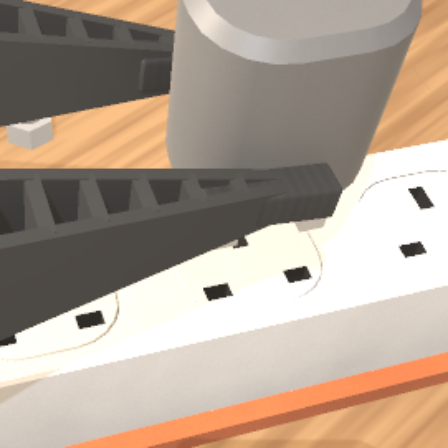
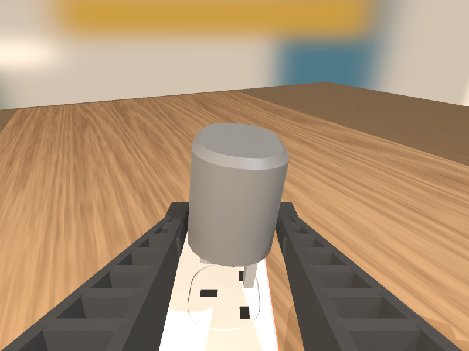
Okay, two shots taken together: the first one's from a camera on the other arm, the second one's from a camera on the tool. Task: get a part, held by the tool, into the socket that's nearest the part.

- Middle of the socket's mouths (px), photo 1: (245, 256)
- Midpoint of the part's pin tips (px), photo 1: (251, 202)
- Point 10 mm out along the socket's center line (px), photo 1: (250, 229)
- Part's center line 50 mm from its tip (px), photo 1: (293, 25)
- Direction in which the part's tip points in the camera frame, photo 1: [-0.08, 0.44, 0.90]
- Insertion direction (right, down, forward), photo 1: [-0.05, 0.52, 0.85]
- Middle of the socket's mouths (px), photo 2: (224, 292)
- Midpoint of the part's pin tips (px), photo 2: (225, 262)
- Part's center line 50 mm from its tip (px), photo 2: (237, 162)
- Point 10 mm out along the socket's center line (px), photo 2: (224, 277)
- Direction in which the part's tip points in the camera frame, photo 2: [-0.10, 0.90, 0.43]
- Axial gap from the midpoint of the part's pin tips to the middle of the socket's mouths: 20.5 mm
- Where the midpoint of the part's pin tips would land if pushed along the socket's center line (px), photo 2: (226, 295)
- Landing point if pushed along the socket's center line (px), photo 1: (241, 260)

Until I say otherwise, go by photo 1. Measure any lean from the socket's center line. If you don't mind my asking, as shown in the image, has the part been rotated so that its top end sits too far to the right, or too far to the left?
Its top end sits 3° too far to the right.

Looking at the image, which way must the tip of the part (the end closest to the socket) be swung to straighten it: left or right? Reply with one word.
right

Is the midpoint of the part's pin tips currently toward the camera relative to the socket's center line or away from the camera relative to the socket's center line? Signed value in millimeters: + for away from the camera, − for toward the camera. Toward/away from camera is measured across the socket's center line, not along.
-1.5

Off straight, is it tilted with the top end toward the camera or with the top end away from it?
Top toward

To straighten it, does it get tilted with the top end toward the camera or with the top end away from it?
Top away

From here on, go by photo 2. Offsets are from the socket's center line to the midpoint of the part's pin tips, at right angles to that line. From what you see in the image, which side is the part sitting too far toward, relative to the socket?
The right
